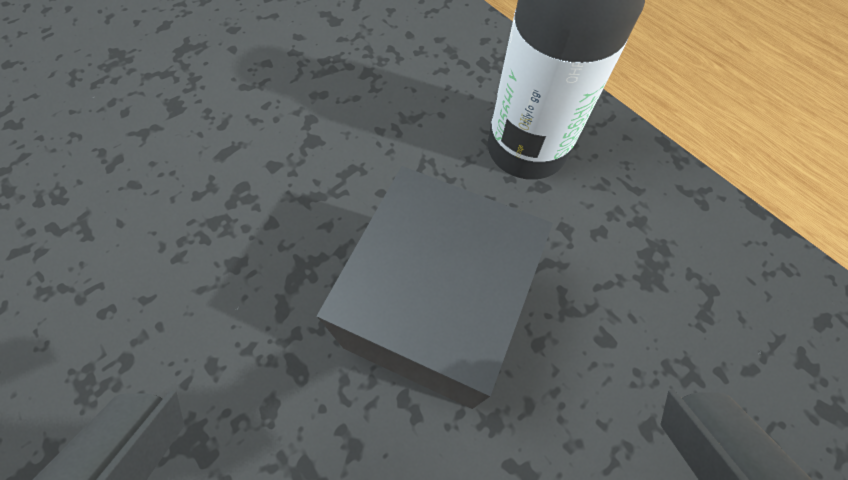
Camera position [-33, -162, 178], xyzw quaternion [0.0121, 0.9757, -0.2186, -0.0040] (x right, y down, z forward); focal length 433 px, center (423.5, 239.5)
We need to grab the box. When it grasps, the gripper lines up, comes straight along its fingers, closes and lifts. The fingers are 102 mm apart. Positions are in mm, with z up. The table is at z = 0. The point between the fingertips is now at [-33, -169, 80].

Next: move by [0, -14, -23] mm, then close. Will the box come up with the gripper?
No
